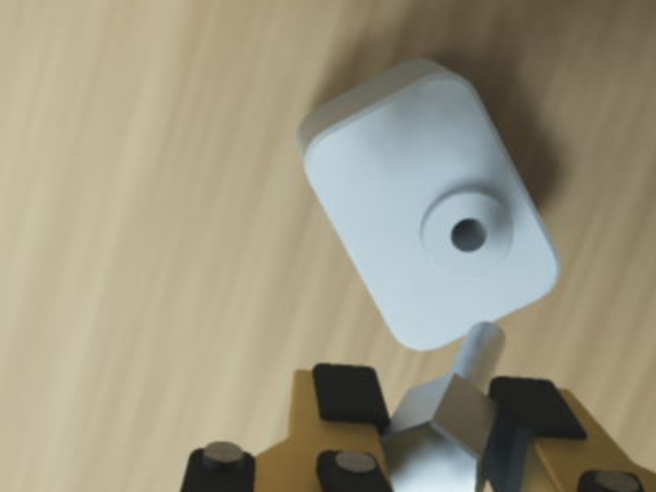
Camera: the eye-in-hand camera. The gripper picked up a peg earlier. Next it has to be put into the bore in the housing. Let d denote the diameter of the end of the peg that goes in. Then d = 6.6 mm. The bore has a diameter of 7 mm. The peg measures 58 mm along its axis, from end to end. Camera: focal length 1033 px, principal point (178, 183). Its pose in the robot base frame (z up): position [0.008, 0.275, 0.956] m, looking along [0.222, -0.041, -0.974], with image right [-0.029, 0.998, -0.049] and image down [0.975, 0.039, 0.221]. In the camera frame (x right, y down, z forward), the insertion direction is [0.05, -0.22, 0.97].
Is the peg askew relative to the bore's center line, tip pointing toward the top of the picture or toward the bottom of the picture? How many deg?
3 degrees down

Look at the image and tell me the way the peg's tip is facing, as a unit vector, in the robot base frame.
[0.04, 0.35, -0.93]

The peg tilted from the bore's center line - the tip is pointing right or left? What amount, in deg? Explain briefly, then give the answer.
Tip at (486, 339)
50 mm back along its center line: (437, 452)
If it were straight, that would be at (581, 484)
The difference has a component of 139.1 px left
At about 7.89 px/mm, that's 139.1 / 7.89 = 17.6 mm
Its back end leans asin(17.6 / 50) = 21° that way, so its tip points right
So: 21 degrees right

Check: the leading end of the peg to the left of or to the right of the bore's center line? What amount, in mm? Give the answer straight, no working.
1.9 mm left

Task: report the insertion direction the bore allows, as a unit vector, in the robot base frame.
[0.00, 0.00, -1.00]

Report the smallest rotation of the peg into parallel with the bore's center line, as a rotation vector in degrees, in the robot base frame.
[-21, 2, 0]

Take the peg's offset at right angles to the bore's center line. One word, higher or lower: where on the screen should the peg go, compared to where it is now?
higher

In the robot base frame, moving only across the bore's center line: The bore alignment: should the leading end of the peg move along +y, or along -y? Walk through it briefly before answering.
Move right ≈ 1.9 mm, along [-0.03, 1.00, 0.00]
Move toward the bottom of the picture ≈ -11.7 mm, along [1.00, 0.03, 0.00]
y: 1.9 × 1.0 + -11.7 × 0.03 = 1.5 mm
So: +y

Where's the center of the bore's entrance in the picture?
(468, 235)

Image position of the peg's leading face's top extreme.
(487, 321)

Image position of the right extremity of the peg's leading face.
(506, 342)

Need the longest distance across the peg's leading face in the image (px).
40

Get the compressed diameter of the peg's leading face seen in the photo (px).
36

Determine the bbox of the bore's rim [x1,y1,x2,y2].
[450, 218, 486, 252]

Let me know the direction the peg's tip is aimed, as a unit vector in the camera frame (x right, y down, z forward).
[0.40, -0.16, 0.90]

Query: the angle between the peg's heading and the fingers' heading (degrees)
21

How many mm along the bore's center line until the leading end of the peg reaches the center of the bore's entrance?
25.4 mm

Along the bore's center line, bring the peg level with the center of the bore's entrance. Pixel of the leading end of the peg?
(455, 292)

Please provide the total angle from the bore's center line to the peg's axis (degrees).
21
